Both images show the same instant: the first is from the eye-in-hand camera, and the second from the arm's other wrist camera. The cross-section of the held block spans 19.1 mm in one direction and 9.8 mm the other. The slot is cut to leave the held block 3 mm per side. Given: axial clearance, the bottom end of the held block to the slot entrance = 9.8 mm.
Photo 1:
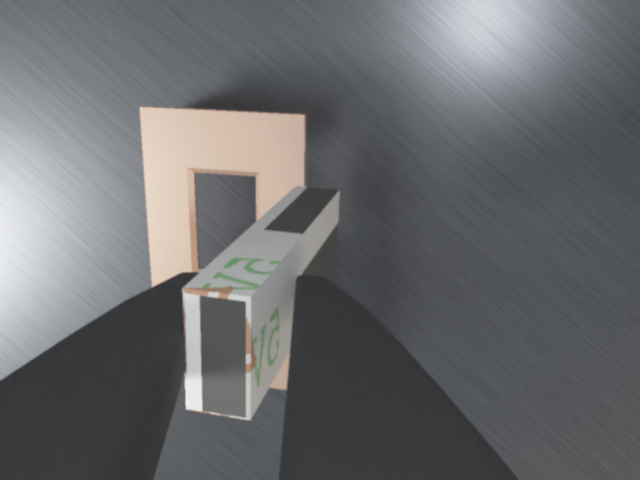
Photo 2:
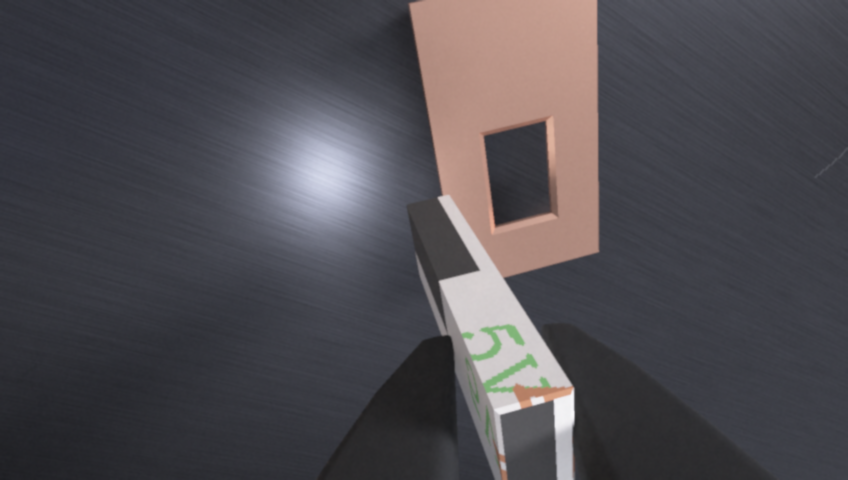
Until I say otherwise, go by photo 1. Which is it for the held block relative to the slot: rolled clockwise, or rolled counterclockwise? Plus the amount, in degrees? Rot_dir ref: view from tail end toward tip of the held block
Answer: clockwise, 1°
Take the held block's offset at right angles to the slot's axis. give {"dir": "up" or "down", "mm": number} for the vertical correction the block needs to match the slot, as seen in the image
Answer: {"dir": "down", "mm": 3.9}
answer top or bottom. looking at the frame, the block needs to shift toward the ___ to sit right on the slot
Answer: bottom
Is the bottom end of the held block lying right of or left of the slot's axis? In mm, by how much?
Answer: right, 25.6 mm
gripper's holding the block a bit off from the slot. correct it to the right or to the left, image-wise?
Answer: to the left
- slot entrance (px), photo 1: (224, 225)
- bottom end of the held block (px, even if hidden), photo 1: (316, 228)
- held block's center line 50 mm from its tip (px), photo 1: (242, 323)
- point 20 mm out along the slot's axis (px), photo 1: (191, 251)
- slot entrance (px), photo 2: (521, 178)
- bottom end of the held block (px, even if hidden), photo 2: (433, 235)
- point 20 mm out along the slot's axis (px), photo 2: (555, 210)
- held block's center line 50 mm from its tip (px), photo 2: (508, 391)
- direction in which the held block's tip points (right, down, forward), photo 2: [-0.20, -0.45, 0.87]
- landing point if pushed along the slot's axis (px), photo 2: (425, 218)
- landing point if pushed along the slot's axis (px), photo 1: (326, 216)
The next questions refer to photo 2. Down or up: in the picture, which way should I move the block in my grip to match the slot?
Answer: up
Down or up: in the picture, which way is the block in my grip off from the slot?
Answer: down
